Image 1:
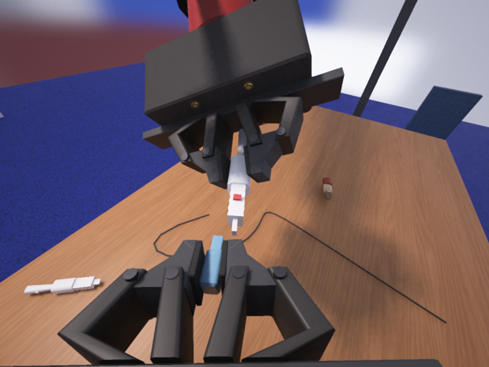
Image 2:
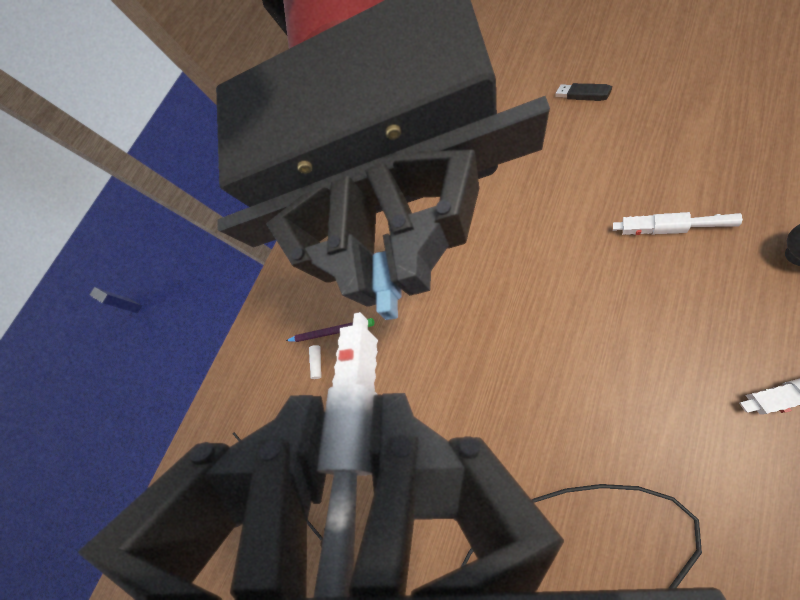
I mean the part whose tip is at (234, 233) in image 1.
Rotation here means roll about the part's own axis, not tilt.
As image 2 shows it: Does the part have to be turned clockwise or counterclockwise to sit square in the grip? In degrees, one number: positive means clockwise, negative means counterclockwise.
22
